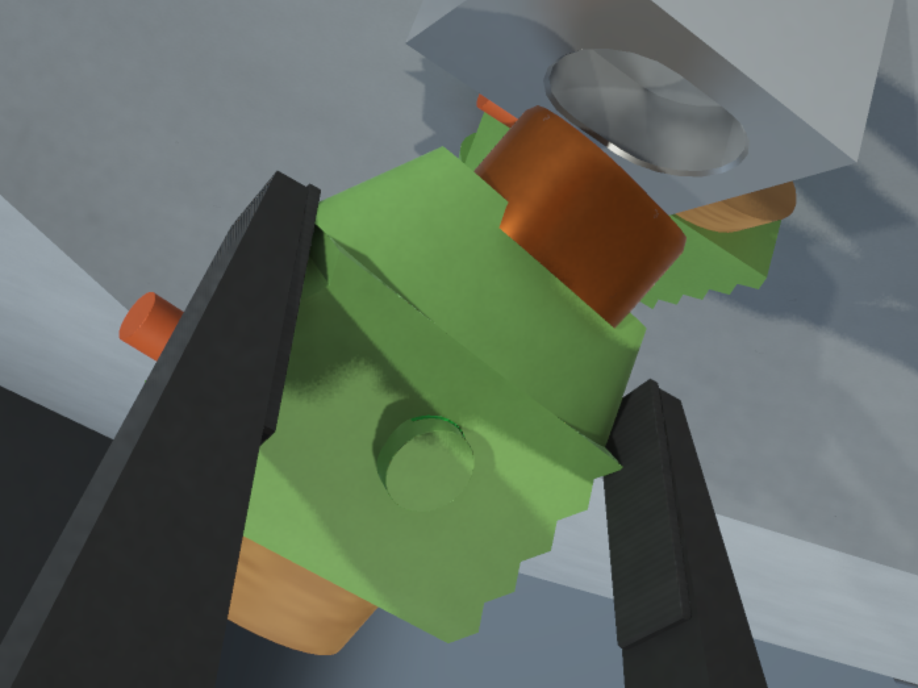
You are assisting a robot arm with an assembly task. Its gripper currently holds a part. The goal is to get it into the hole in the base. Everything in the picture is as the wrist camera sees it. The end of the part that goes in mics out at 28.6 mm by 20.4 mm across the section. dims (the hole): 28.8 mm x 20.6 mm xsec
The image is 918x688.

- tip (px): [611, 174]
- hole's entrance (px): [645, 117]
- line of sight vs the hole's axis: 58 degrees
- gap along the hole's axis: 10.3 mm
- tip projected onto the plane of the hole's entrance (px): [632, 108]
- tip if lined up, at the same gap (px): [624, 183]
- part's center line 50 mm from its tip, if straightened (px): [491, 549]

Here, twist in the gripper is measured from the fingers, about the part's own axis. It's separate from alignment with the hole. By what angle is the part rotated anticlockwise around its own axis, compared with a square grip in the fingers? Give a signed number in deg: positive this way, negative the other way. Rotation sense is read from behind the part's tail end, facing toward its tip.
-6

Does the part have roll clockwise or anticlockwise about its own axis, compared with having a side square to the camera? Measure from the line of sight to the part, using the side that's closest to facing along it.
clockwise

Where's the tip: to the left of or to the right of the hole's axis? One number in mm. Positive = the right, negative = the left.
-2.0

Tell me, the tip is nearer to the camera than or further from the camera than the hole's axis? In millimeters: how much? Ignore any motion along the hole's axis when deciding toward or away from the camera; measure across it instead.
nearer, 1.3 mm

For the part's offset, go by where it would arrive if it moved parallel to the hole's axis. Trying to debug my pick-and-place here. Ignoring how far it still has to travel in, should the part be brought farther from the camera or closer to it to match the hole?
Farther

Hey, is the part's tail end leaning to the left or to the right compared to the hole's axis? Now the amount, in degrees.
left, 23 degrees

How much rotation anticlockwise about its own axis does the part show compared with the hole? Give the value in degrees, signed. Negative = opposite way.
-8

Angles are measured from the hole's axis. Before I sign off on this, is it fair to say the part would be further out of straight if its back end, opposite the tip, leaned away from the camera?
Yes
